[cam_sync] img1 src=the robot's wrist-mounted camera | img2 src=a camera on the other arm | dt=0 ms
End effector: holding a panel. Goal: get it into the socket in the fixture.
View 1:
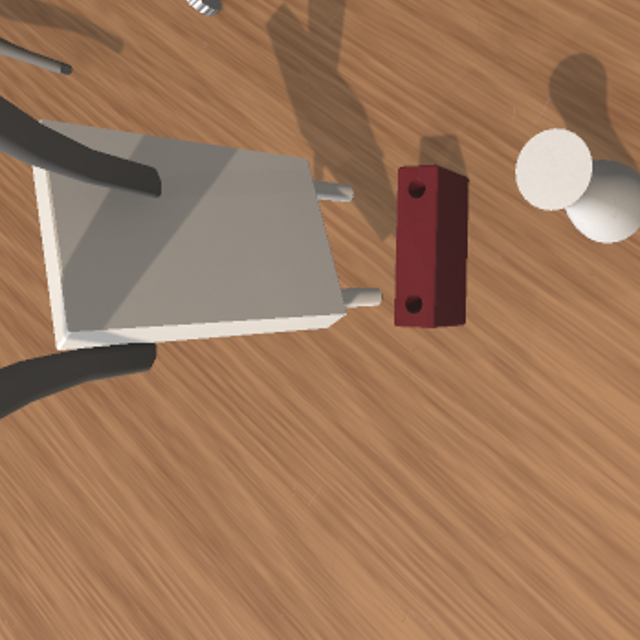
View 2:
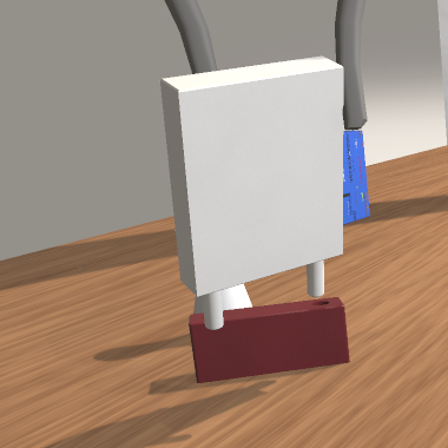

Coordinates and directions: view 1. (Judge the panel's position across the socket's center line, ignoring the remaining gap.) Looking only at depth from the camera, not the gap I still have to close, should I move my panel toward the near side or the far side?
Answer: Toward the near side.

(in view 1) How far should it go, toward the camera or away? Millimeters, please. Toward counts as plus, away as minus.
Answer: +15.3 mm

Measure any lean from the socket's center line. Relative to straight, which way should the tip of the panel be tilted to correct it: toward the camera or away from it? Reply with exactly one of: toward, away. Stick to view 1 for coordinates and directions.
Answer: away

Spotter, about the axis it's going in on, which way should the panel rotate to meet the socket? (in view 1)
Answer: Clockwise

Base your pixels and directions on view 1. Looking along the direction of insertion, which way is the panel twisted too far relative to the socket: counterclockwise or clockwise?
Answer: counterclockwise

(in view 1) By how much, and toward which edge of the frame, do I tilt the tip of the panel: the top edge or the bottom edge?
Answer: 5.0° toward the bottom edge

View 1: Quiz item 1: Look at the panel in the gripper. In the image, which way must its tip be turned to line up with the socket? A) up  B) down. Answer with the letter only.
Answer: B

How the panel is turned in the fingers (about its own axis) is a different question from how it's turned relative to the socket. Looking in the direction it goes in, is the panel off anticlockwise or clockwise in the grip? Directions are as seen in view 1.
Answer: anticlockwise

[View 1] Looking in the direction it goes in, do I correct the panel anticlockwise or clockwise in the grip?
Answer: clockwise

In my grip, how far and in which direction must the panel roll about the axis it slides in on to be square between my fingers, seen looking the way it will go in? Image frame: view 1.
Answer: 23.7° clockwise
